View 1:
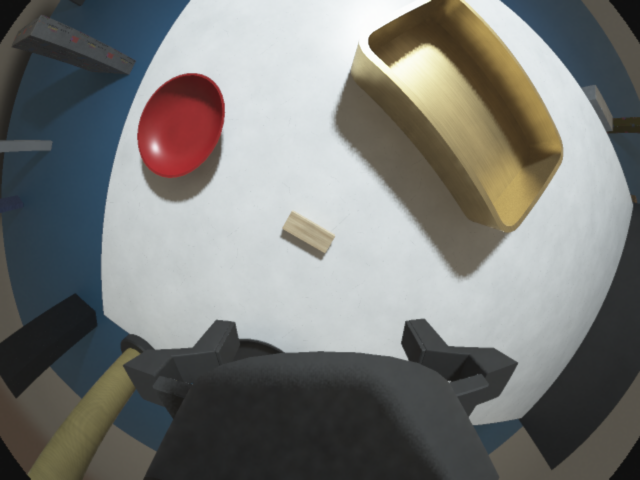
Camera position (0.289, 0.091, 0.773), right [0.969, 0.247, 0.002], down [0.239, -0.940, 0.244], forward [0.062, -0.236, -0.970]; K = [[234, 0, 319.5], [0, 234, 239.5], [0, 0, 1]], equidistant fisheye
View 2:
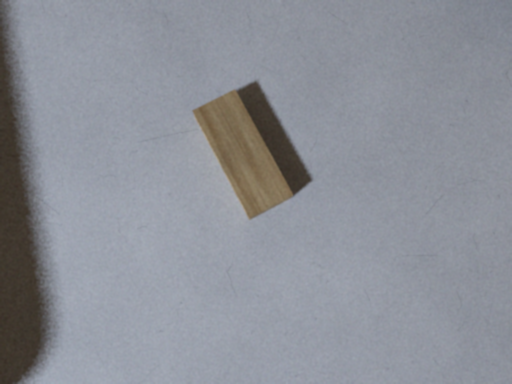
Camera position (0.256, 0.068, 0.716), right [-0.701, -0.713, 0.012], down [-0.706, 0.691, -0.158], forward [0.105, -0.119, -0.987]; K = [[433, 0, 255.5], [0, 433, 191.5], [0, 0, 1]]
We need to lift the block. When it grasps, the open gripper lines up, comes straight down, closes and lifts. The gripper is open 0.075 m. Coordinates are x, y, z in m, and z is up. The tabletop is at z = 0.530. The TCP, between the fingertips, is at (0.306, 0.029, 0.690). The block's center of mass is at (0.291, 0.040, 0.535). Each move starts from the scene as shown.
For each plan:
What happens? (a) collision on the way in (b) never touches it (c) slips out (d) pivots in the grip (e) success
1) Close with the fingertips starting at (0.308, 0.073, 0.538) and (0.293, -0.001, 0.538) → e
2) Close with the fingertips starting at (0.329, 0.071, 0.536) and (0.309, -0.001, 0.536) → e
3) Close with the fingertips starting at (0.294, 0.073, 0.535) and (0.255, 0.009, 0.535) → e
